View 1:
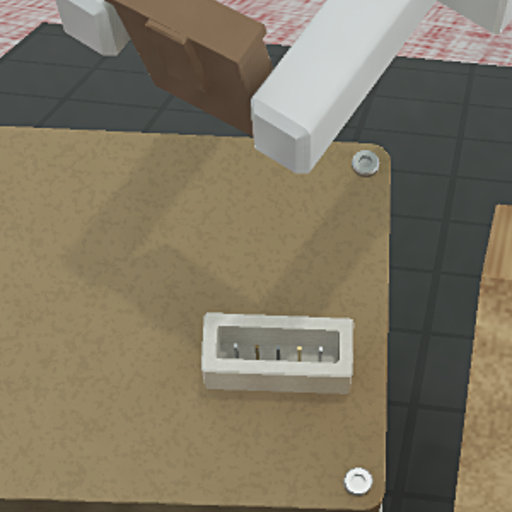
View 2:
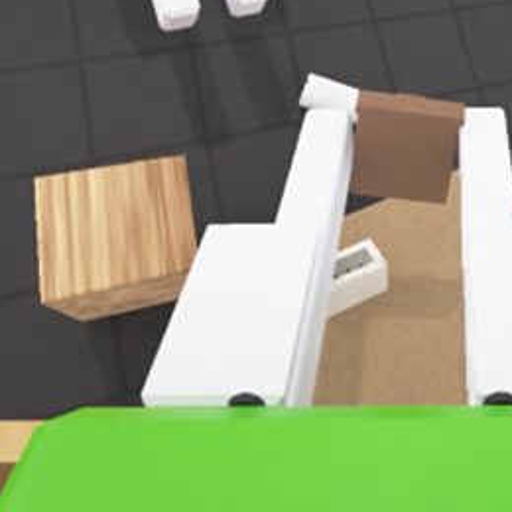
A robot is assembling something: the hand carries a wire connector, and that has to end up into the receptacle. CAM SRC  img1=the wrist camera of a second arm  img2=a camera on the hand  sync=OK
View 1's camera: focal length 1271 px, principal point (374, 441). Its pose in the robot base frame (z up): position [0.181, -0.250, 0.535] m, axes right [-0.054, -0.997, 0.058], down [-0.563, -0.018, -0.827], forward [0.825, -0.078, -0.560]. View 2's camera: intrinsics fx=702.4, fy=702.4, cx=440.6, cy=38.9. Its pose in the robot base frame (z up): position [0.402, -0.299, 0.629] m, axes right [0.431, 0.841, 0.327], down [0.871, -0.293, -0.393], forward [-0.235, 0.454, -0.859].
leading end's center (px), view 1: (221, 99)
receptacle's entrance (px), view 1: (278, 344)
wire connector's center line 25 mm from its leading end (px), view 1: (181, 8)
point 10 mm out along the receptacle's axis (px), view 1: (277, 326)
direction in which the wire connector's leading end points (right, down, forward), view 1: [0.12, 0.28, 0.95]
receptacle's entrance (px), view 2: (334, 270)
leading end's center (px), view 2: (398, 191)
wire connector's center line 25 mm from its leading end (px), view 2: (411, 104)
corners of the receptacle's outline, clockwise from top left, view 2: (292, 279), (365, 246), (375, 261), (301, 295)
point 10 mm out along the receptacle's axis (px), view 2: (331, 246)
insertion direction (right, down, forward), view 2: [0.01, 0.87, 0.50]
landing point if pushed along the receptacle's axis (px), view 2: (404, 316)
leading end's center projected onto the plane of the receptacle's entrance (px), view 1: (234, 221)
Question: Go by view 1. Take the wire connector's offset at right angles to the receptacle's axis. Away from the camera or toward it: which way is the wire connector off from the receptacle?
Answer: away
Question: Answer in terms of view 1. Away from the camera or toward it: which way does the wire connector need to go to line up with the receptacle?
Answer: toward
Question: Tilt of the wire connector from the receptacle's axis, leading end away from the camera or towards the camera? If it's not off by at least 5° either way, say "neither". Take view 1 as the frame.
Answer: neither
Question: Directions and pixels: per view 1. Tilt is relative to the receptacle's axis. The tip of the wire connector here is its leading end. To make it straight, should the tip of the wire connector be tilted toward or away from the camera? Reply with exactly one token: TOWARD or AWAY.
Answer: AWAY
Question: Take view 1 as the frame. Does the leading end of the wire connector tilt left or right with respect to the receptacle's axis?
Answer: right
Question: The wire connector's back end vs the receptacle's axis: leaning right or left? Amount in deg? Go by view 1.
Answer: left, 10.4°
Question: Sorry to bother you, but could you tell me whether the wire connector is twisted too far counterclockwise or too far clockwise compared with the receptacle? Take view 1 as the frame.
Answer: Clockwise
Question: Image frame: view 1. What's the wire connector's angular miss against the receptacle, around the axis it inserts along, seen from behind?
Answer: 31.5 degrees clockwise
